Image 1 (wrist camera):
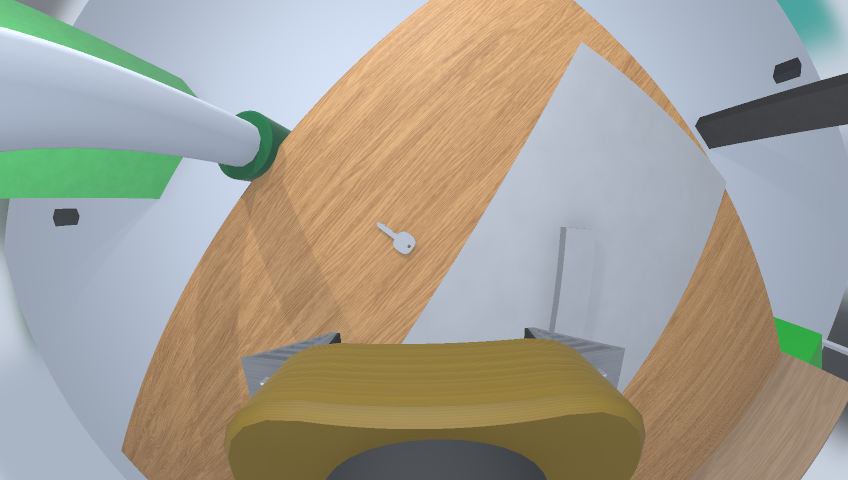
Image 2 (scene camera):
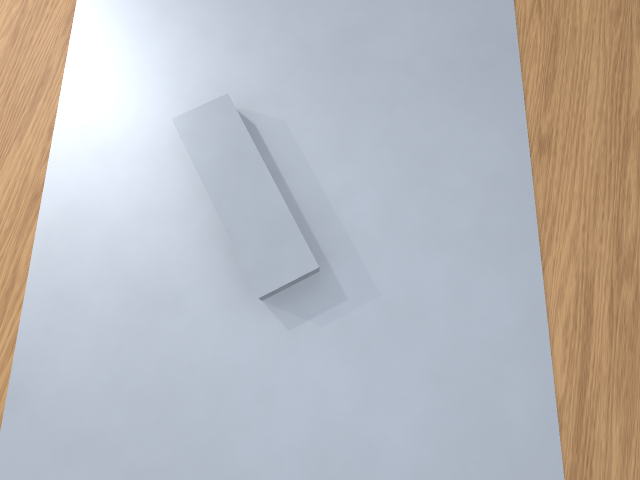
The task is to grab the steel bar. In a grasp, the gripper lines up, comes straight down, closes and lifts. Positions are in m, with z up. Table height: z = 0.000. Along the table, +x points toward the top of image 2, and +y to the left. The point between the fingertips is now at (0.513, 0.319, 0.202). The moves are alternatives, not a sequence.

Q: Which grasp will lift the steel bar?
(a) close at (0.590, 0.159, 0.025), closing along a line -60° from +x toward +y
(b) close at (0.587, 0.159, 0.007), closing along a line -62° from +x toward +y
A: (b)
